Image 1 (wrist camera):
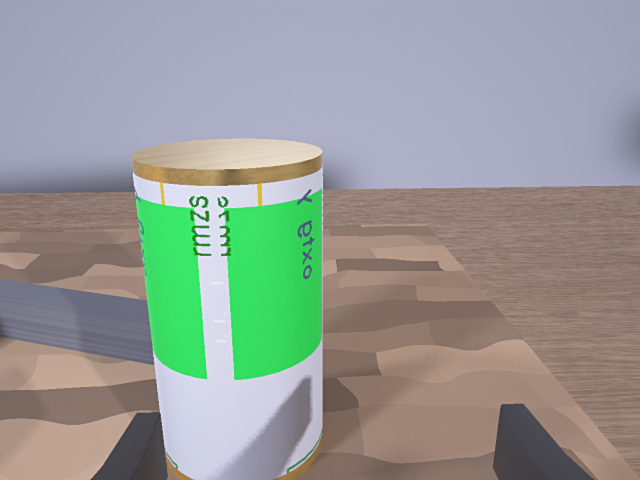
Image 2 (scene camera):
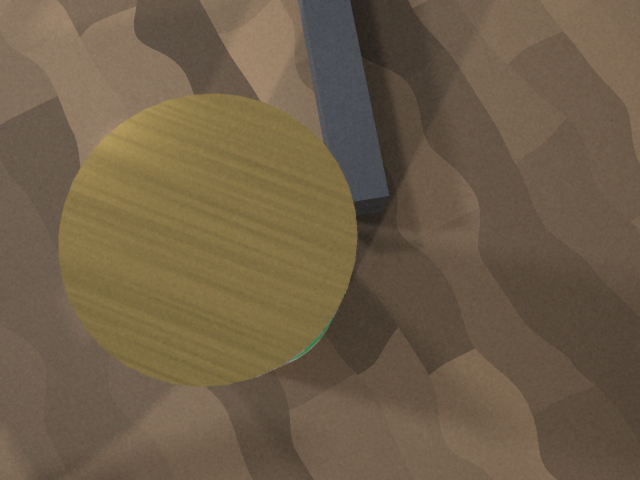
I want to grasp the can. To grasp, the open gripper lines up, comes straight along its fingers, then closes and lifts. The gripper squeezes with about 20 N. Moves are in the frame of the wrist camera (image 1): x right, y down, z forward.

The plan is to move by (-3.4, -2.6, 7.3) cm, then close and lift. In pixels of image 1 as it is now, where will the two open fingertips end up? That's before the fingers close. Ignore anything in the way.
(131, 299) and (341, 296)

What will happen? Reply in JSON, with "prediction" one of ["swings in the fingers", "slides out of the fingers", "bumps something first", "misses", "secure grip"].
{"prediction": "secure grip"}

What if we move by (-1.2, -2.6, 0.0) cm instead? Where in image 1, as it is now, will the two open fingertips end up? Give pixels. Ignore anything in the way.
(113, 332) and (446, 326)

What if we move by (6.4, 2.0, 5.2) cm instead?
(404, 444) and (636, 438)

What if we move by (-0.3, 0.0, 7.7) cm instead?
(217, 366) and (422, 362)

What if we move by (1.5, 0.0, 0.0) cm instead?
(229, 445) and (560, 437)
